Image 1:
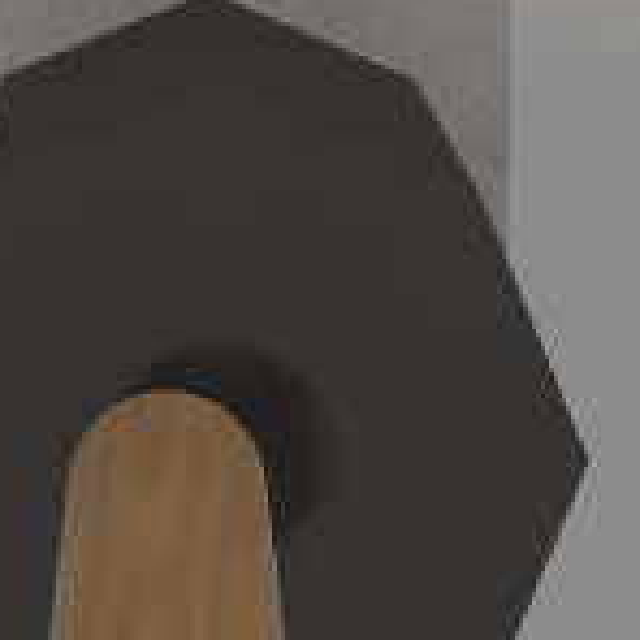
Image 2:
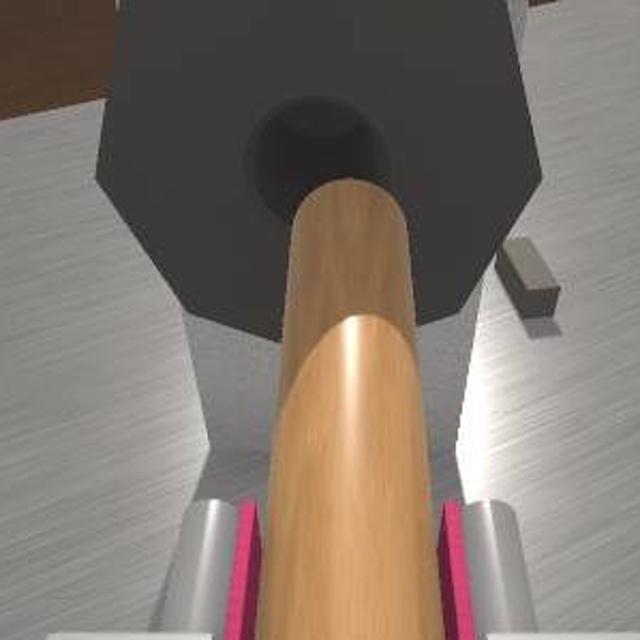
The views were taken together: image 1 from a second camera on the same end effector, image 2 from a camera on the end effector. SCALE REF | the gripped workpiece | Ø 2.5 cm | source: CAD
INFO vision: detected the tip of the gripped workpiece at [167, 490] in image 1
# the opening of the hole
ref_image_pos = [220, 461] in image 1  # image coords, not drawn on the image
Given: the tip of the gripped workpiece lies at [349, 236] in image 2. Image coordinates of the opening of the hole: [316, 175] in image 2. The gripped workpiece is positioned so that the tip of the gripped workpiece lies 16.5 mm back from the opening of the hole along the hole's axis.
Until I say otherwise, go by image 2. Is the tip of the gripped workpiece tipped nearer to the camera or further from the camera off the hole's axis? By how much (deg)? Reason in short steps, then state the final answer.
If it were straight, the gripped workpiece would be seen about 30° from end-on
It's seen about 30° from end-on
Its tail end leans 30 - 30 = 0°
So: 0°
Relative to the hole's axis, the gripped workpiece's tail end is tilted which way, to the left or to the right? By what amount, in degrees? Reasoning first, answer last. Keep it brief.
Tip at [349, 236]
50 mm back along its center line: [349, 389]
If it were straight, that would be at [349, 389]
The difference has a component of 0.0 px to the left
At about 5.71 px/mm, that's 0.0 / 5.71 = 0.0 mm
Its tail end leans asin(0.0 / 50) = 0° that way
So: 0°
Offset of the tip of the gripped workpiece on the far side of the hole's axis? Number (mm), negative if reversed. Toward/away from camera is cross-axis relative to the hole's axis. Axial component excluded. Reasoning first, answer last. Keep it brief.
Image 2: tip at [349, 236], hole at [316, 175]
Image 1: tip at [167, 490], hole at [220, 461]
Let g be the gap along the axis, d the offset away from image 2's camera, and s the offset to the right in image 2
s ≈ 7.6 mm
In image 2 it looks 11.3 mm out along the axis: 0.44 g + 0.9 d - 0.04 s = 11.3
In image 1 it looks 2.9 mm out along the axis: 0.48 g - 0.87 d - 0.1 s = 2.9
Solving: g = 16.4 mm, d = 4.9 mm
So: 4.9
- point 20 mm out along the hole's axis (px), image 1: [226, 550]
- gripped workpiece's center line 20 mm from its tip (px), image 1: [167, 591]
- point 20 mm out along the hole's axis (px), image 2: [314, 221]
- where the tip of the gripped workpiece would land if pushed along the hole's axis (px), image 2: [349, 197]
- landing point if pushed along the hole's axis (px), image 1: [167, 421]
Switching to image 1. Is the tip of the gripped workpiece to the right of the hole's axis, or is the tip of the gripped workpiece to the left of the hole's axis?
left
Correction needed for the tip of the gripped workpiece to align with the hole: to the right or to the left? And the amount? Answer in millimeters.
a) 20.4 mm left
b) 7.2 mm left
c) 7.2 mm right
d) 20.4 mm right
c
